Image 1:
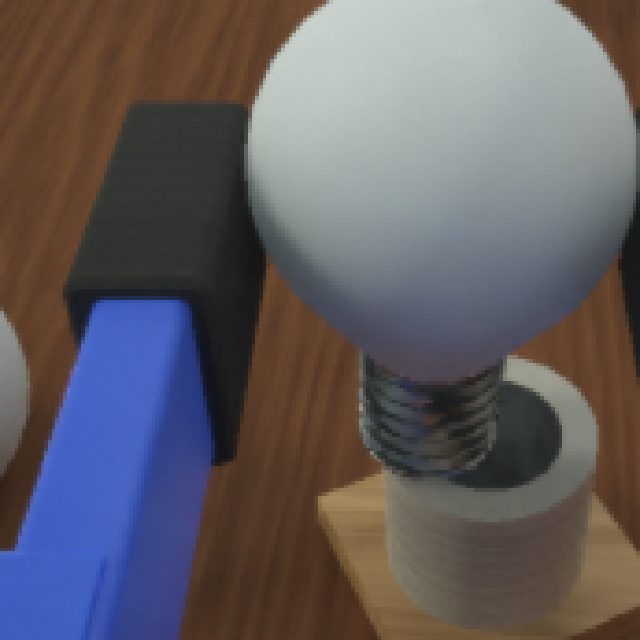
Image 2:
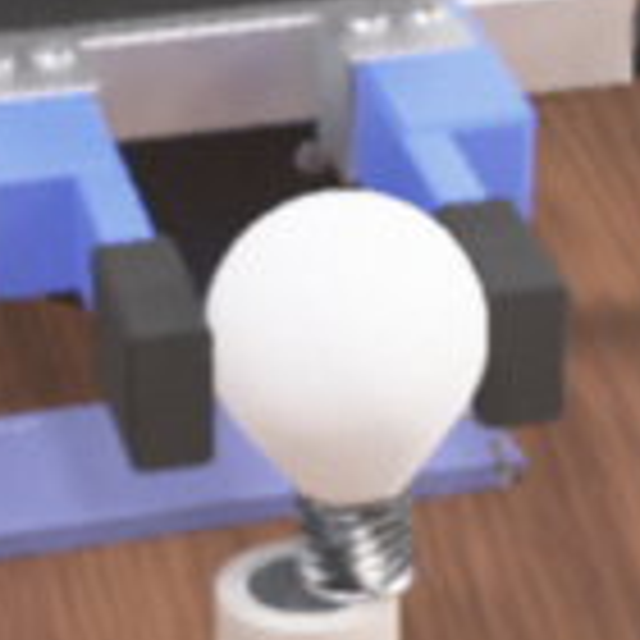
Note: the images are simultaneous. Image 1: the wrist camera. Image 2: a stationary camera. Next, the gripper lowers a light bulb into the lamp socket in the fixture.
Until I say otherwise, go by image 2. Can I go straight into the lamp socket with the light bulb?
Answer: Not yet. Swing the light bulb's upper end 2° right, pivoting on its leading end. Move the light bulb 0.6 cm left and 0.1 cm closer to the camera. Then slide it straight in.
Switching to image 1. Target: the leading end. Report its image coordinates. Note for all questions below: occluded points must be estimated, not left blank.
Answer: (428, 429)
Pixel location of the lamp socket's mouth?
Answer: (489, 432)
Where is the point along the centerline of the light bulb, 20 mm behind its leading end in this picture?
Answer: (436, 278)
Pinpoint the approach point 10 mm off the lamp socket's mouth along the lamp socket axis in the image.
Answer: (492, 362)
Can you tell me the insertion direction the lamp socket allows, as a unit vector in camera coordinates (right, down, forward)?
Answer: [-0.01, 0.75, 0.66]
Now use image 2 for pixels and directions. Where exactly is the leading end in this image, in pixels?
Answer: (356, 575)
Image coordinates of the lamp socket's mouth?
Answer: (306, 584)
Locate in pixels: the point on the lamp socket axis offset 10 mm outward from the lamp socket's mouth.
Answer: (306, 511)
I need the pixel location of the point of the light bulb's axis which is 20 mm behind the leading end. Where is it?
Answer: (349, 428)
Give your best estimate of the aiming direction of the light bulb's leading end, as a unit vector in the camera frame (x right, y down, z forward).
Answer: [0.09, 0.84, 0.54]
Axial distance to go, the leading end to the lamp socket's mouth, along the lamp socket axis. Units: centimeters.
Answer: 0.0 cm
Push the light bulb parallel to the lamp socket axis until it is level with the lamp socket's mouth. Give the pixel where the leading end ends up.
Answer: (356, 578)
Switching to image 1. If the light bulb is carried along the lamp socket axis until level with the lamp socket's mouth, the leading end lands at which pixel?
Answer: (428, 432)
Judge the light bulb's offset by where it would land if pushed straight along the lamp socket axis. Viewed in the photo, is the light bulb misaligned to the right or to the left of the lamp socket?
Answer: Left
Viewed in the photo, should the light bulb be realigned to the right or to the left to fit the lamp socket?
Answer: Right
